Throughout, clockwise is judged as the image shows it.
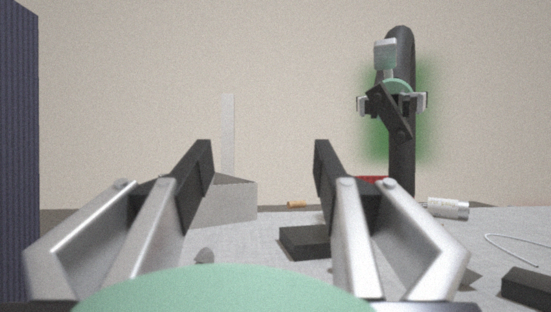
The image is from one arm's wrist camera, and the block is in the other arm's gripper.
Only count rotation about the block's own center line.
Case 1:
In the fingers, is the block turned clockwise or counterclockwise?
counterclockwise
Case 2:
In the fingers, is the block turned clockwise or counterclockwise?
counterclockwise
